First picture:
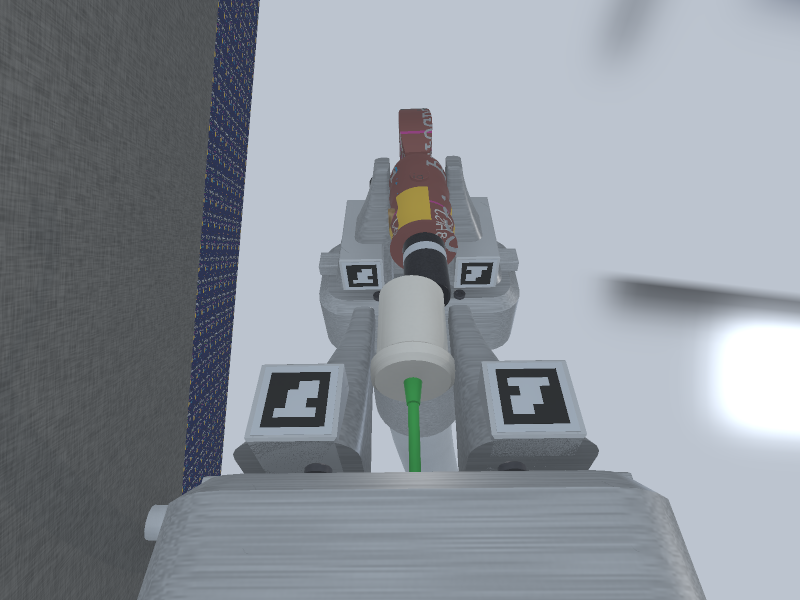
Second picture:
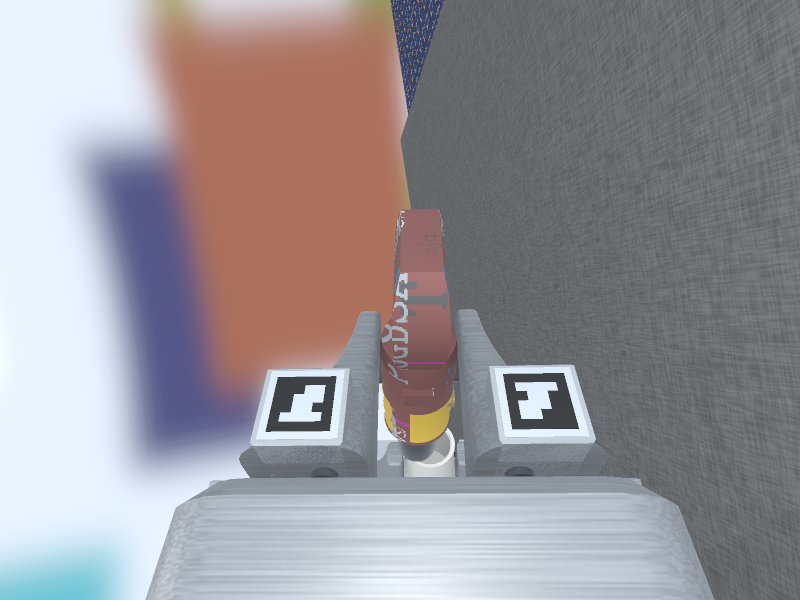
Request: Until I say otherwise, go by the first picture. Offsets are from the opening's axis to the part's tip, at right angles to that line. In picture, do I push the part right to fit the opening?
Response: No
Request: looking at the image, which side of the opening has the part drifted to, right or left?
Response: right
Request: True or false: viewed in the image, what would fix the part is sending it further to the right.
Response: False
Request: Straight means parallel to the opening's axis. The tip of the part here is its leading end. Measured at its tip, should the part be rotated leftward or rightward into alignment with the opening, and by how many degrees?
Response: Leftward, 1.5°
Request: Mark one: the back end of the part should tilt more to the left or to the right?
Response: right
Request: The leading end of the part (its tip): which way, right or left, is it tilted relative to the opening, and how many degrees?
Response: Right, 1.5°
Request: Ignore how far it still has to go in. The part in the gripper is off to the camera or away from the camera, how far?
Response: Away from the camera, 1.1 mm.
